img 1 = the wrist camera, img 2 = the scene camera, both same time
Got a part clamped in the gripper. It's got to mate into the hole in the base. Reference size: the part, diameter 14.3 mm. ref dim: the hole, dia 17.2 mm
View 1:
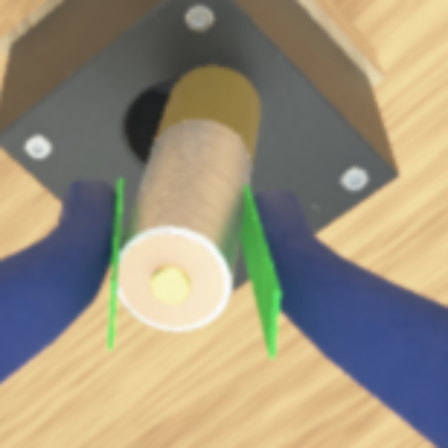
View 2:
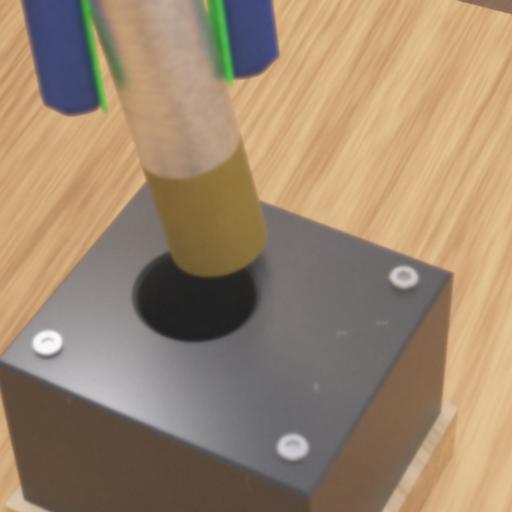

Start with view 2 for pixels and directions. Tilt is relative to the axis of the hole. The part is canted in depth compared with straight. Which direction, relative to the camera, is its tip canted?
Toward the camera

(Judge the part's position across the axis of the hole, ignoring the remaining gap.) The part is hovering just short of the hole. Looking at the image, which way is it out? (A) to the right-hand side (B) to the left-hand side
A

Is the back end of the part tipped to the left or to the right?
left

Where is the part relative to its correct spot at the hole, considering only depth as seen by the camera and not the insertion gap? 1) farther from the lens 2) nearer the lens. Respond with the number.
1

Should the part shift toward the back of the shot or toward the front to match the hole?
Toward the front

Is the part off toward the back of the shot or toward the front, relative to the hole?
Toward the back
